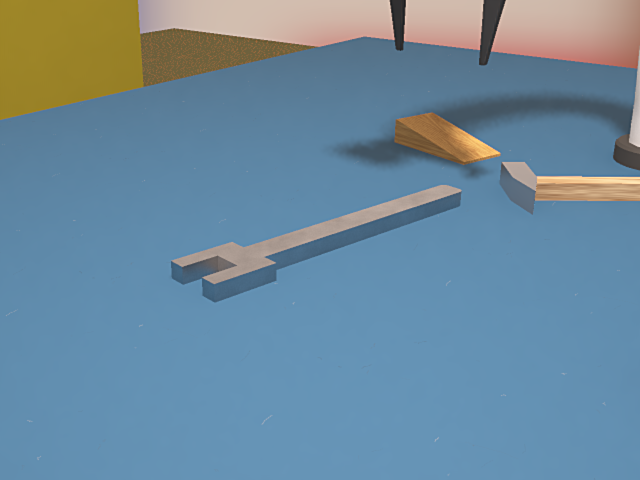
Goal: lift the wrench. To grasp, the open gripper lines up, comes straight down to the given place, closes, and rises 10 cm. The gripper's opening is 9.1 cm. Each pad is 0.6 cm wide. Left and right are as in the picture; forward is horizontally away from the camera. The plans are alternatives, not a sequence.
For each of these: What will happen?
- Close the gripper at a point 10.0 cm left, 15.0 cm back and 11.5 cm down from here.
It's held firmly, and lifts cleanly.
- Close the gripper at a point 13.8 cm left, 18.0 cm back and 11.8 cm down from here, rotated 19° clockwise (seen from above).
It swings in the fingers, since they grip too far from its center of mass.
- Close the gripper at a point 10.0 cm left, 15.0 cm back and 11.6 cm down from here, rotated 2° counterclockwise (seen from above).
It's held firmly, and lifts cleanly.
